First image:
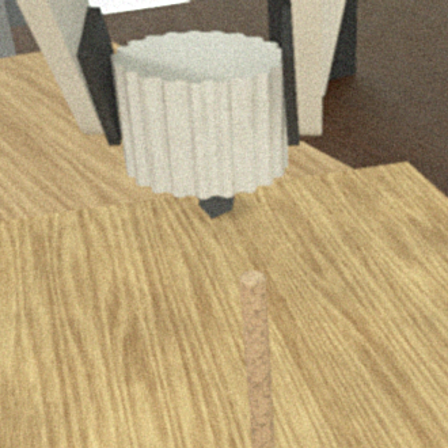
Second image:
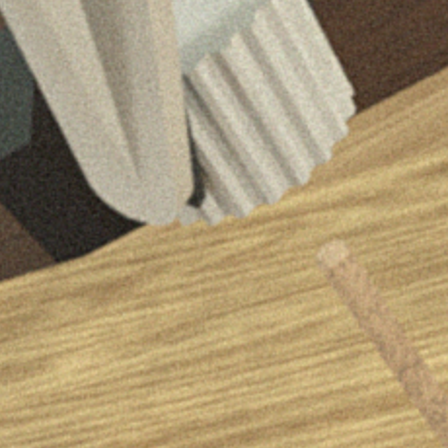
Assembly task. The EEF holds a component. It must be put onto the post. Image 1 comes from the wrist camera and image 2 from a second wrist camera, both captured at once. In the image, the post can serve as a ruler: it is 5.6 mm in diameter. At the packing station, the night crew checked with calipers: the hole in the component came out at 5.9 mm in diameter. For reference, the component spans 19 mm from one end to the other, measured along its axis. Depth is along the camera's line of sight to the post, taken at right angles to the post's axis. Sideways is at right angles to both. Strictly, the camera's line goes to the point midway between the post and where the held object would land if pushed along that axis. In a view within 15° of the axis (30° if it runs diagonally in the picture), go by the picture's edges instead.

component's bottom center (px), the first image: [207, 163]
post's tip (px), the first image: [252, 276]
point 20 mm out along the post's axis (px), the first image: [246, 188]
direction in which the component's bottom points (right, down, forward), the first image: [-0.03, 0.81, 0.58]
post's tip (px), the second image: [330, 251]
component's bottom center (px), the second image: [251, 143]
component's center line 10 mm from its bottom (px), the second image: [212, 81]
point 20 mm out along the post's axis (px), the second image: [265, 155]
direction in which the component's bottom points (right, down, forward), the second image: [0.38, 0.61, 0.70]
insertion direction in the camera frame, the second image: [0.41, 0.58, 0.70]
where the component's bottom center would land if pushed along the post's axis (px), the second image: [346, 283]
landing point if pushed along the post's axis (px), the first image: [220, 291]
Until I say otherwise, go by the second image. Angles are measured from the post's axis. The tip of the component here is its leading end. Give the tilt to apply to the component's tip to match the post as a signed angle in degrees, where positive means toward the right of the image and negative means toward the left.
+2°
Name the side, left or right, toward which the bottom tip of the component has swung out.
left
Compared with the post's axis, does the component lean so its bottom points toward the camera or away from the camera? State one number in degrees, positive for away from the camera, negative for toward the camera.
-1
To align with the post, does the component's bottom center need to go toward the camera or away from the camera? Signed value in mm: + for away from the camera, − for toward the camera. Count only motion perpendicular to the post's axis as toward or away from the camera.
+8.3
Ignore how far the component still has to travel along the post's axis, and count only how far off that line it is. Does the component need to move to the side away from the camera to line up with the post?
Yes
